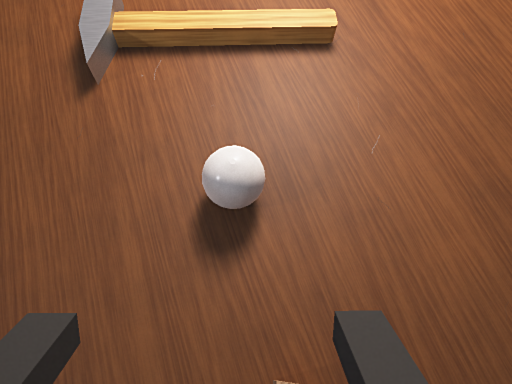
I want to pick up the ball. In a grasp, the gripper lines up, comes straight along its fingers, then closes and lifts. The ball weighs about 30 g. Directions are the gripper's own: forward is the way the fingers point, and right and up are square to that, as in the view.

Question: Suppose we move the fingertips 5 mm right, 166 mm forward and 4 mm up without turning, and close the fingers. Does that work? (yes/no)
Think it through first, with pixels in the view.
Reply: Open fingertips: (187, 181) and (285, 181)
Their height above the table: 26 mm
Way in: clear.
The fingers overlap it by 18 mm from their tips.
Width at the pads: 42 mm
Once gripped, the pads press on it about 15° from head-on.
Weight: about 30 g
Center of mass: (233, 177)
The pads can hold that.
Answer: yes

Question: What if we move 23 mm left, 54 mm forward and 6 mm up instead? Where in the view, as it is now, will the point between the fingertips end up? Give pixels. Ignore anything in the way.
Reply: (165, 234)

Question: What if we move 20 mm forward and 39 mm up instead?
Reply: (211, 171)

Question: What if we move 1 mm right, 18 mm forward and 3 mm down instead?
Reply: (215, 298)

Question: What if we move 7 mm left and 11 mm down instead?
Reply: (183, 357)

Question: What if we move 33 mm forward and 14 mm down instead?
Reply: (217, 304)

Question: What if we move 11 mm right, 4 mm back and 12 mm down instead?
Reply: (247, 369)

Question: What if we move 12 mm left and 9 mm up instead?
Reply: (162, 296)
